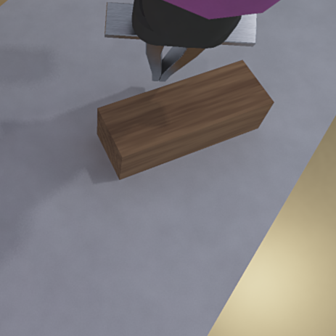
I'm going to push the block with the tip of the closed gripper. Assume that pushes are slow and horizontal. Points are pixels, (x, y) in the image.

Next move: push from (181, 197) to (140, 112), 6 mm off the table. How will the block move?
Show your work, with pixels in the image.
In the image, it goes mostly up.
The center of mass is at (182, 118). Projected to the push's height, it's at (179, 127).
The push's line passes left of the center of mass.
Pushing up, left of the center of mass, turns it clockwise.
Answer: It slides, and turns clockwise by about 40° (seen from above).
